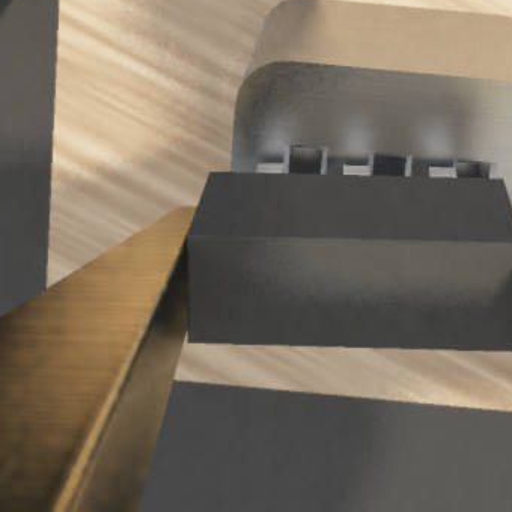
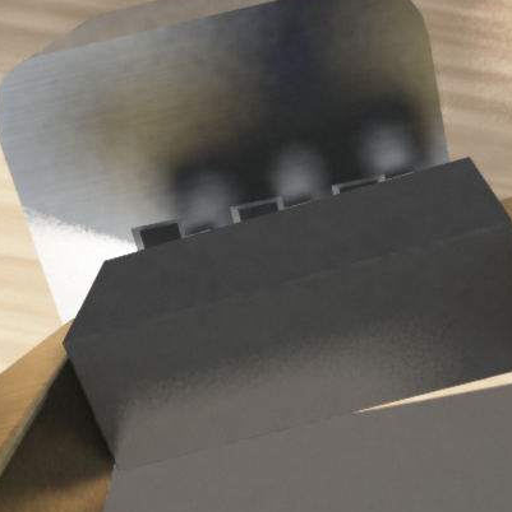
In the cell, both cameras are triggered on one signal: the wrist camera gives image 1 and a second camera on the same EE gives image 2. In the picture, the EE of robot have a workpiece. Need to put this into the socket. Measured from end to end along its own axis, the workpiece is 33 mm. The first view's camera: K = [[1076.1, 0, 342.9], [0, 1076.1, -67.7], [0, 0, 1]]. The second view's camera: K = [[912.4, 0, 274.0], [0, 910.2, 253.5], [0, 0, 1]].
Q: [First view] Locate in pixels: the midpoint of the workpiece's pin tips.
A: [356, 177]

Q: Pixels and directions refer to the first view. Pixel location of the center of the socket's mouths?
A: [388, 173]

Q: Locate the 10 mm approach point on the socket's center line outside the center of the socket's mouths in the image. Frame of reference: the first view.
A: [390, 202]

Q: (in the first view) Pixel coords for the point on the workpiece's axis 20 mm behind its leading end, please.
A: [354, 242]

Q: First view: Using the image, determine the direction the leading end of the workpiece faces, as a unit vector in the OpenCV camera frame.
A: [0.02, -0.17, 0.99]

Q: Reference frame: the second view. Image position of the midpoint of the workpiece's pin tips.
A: [299, 219]

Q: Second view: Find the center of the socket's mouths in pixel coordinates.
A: [261, 226]

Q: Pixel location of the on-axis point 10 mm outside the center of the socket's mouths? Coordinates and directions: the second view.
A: [258, 258]

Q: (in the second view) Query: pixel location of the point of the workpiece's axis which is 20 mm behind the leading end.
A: [301, 290]

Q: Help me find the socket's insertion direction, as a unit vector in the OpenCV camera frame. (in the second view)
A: [0.02, -0.37, 0.93]

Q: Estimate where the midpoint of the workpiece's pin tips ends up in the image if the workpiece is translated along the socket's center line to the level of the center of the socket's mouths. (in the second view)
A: [299, 214]

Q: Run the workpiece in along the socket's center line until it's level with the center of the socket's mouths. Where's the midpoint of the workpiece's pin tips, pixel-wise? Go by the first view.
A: [356, 173]

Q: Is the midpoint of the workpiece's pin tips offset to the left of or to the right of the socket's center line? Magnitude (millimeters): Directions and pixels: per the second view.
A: 4.4 mm right

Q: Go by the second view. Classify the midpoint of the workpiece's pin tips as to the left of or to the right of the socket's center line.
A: Right

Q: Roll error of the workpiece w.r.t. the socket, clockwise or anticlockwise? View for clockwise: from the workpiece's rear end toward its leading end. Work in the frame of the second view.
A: Anticlockwise

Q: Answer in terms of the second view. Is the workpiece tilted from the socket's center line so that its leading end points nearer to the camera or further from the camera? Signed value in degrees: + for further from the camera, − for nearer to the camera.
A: 0

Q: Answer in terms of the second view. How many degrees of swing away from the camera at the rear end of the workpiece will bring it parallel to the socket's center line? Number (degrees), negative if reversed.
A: 0

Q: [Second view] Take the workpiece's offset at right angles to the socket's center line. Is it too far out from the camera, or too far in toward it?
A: Too far in toward the camera, 1.5 mm.
